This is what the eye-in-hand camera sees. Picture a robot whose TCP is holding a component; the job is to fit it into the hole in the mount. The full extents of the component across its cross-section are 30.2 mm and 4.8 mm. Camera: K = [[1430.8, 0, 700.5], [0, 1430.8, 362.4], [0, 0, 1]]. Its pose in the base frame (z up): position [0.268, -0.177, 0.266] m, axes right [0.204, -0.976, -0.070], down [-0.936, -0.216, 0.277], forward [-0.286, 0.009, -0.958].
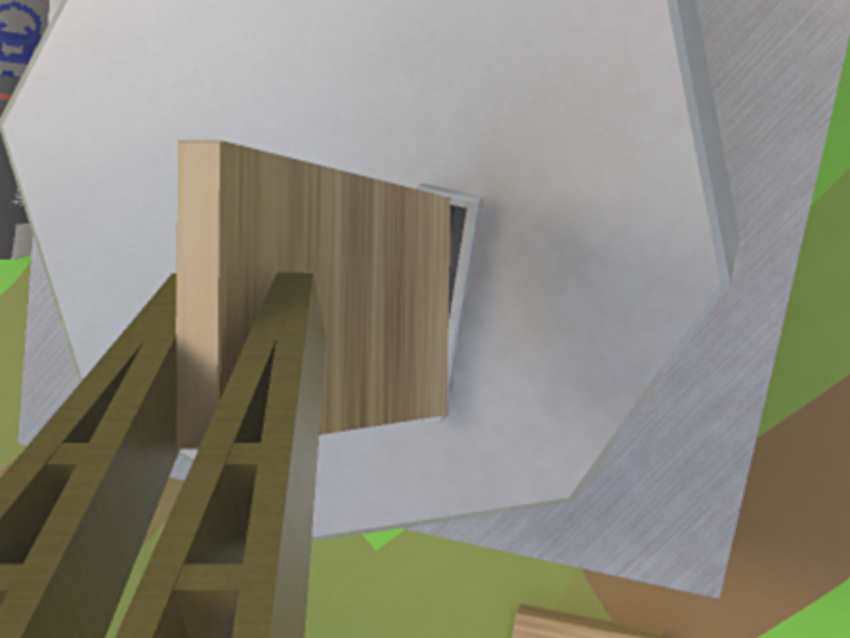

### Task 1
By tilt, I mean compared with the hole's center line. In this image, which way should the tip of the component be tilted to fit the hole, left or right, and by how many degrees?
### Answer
Left, 7 degrees

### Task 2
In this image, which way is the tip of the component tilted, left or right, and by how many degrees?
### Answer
Right, 7 degrees

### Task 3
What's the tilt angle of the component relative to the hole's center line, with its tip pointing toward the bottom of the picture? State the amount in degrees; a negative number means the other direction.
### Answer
15

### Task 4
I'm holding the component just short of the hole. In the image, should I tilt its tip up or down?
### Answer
Up

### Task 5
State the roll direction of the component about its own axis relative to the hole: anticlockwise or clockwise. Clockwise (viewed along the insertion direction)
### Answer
anticlockwise

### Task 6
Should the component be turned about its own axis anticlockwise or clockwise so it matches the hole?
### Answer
clockwise

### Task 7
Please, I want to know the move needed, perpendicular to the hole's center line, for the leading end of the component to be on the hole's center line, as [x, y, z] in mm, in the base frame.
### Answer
[-3.9, 3.1, 0.0]

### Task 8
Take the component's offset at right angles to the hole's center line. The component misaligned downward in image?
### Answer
No

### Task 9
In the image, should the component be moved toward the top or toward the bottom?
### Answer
Bottom

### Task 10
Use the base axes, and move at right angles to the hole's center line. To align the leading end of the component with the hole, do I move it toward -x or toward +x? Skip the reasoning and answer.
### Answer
-x

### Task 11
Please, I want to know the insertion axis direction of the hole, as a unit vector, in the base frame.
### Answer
[0.00, 0.00, -1.00]

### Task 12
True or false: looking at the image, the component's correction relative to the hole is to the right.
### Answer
False

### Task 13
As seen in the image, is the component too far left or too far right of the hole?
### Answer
Too far right

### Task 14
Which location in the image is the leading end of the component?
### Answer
(433, 306)

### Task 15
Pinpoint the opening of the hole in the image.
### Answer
(427, 308)

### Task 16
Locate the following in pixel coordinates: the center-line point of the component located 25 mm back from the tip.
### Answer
(355, 302)

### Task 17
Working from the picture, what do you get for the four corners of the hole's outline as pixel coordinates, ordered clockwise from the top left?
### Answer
(421, 197), (467, 207), (433, 415), (389, 405)

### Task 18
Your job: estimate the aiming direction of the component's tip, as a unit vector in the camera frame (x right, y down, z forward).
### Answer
[0.19, -0.02, 0.98]

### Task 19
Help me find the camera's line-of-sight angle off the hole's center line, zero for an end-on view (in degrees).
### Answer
20°

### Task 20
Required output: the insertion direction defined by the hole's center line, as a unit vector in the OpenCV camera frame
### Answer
[0.07, -0.28, 0.96]

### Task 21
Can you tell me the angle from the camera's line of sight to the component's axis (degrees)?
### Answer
22°

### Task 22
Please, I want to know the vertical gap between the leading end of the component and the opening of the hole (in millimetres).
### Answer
11 mm

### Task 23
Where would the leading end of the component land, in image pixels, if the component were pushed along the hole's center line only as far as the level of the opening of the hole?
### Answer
(452, 287)

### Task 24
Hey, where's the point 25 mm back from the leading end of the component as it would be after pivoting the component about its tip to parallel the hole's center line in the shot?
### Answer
(382, 355)

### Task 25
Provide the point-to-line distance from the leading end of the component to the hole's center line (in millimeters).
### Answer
5 mm
